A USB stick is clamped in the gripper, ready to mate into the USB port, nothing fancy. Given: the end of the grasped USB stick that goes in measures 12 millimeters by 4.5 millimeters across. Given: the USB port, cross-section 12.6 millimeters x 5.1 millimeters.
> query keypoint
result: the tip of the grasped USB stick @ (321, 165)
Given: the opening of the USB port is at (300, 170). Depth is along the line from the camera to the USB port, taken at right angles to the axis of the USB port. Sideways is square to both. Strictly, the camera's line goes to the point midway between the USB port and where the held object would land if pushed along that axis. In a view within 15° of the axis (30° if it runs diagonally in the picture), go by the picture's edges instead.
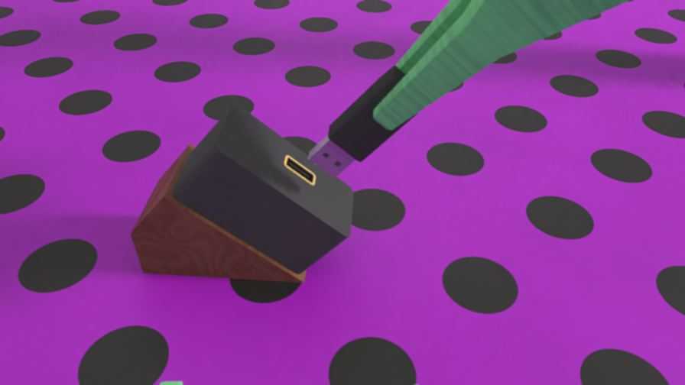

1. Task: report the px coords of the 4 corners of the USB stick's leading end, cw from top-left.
(308, 151), (335, 171), (334, 178), (307, 159)

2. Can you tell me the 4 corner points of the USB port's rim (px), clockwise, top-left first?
(287, 156), (313, 175), (312, 183), (285, 164)

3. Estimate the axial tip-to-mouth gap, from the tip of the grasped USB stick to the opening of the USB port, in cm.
1.4 cm

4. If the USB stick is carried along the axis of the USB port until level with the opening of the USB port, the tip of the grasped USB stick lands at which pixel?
(297, 187)

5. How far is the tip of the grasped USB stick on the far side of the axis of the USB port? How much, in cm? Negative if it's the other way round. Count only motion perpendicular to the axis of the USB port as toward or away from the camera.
-1.0

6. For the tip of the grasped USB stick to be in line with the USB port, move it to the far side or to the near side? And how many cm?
Far side, 1.0 cm

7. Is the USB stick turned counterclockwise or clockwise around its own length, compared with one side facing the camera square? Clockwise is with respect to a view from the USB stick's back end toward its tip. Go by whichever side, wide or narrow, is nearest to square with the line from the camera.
Counterclockwise

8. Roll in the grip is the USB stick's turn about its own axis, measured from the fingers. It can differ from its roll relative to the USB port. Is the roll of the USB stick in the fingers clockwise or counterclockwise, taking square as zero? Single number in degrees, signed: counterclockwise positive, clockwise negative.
0.0

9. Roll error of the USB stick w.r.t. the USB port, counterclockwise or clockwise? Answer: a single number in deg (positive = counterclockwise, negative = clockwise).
0.0

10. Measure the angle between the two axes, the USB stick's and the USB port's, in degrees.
0.0°
